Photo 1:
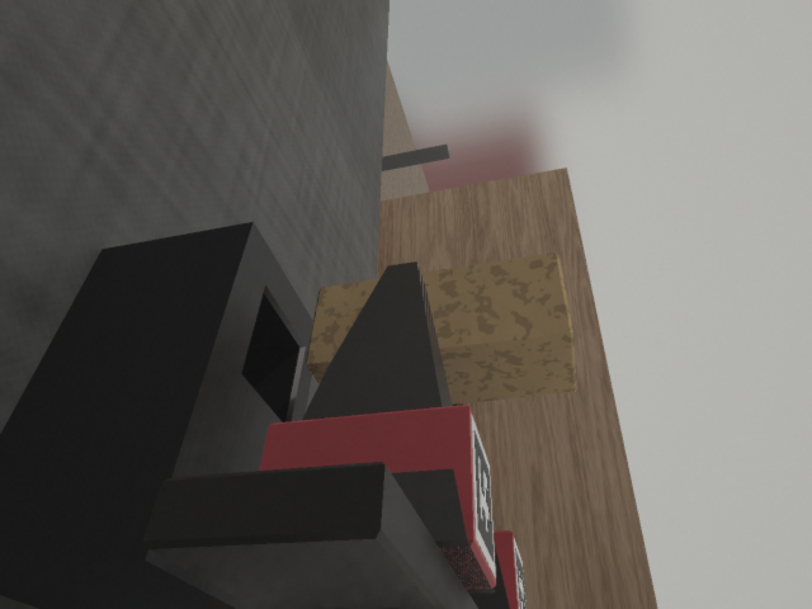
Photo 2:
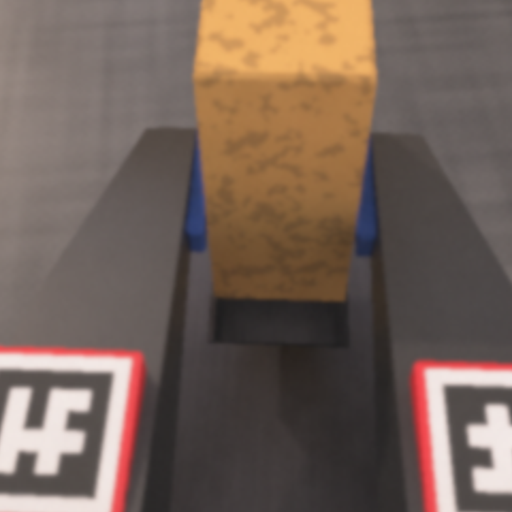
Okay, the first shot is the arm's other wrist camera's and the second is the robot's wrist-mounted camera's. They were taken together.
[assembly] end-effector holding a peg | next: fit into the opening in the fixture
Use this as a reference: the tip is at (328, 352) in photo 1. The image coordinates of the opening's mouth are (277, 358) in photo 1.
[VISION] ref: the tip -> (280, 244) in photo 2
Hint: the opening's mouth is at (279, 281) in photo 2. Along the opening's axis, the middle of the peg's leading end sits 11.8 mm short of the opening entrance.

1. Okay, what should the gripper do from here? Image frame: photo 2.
It's lined up and straight, so push it straight in.
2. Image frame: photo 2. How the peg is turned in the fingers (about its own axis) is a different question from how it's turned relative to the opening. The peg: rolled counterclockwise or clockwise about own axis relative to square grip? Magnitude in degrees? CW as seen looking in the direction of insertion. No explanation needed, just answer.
0°
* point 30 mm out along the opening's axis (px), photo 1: (410, 342)
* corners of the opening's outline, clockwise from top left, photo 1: (266, 290), (303, 347), (288, 425), (244, 372)
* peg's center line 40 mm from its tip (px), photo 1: (517, 328)
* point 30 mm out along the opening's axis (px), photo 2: (282, 177)
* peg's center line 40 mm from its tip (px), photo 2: (284, 72)
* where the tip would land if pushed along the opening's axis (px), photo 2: (279, 281)
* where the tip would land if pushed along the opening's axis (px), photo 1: (277, 358)
